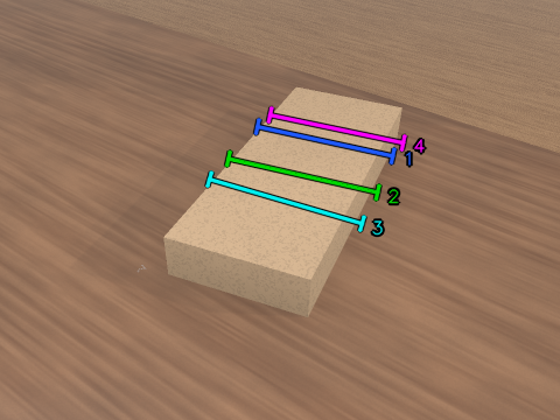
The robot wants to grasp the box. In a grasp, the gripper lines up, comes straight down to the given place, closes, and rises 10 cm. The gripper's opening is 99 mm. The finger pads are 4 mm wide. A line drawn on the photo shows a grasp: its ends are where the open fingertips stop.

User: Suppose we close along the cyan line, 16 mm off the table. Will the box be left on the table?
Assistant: No.
